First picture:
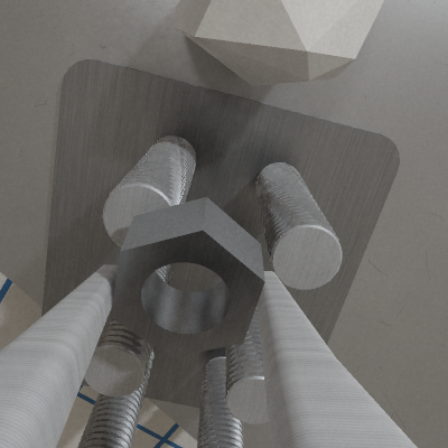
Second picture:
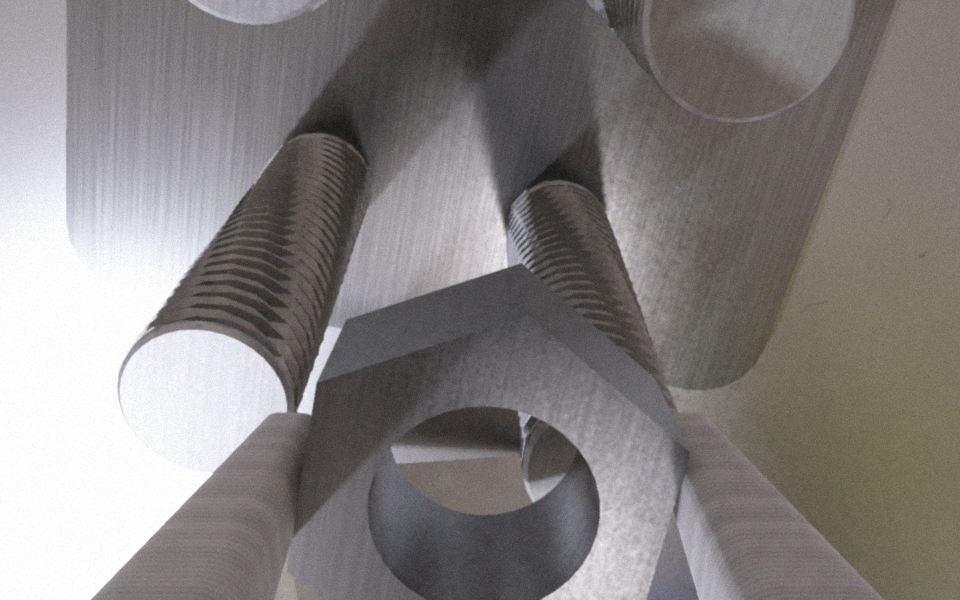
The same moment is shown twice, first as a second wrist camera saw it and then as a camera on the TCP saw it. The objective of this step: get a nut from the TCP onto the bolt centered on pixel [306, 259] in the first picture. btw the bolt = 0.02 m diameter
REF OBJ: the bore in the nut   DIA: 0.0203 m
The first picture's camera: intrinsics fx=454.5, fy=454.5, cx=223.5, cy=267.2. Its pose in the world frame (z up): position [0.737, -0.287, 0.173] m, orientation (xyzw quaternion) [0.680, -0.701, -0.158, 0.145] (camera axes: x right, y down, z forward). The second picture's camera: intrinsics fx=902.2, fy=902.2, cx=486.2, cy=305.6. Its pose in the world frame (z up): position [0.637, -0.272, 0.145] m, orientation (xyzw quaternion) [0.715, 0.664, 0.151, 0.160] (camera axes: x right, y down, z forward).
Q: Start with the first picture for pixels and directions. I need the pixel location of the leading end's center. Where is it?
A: (191, 260)
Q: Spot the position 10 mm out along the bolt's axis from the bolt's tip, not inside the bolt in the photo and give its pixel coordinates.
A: (312, 275)
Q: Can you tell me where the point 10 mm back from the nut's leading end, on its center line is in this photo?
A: (188, 282)
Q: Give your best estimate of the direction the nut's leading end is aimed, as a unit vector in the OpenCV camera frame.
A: [0.01, -0.54, 0.84]
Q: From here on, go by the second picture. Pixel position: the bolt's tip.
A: (204, 403)
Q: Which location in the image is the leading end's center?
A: (484, 429)
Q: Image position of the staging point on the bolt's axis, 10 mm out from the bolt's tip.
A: (175, 456)
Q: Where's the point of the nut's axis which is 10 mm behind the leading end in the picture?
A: (484, 475)
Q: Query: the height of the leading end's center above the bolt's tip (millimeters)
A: 4.7 mm
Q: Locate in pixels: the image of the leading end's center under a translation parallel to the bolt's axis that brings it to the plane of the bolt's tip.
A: (484, 405)
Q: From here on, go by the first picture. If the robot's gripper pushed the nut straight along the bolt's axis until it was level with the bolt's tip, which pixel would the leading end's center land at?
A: (192, 253)
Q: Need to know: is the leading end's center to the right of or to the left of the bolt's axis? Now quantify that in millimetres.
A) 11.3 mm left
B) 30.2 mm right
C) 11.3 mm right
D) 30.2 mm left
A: D
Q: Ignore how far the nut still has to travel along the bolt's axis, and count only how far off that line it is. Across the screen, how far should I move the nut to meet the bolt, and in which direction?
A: 30.2 mm to the right
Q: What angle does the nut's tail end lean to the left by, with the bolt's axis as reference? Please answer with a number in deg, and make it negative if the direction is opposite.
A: 1.1
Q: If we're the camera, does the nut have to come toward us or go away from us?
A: away from us
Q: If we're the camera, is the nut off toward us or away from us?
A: toward us
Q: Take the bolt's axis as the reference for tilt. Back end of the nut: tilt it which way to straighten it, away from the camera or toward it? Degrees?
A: Toward the camera, 8.0°
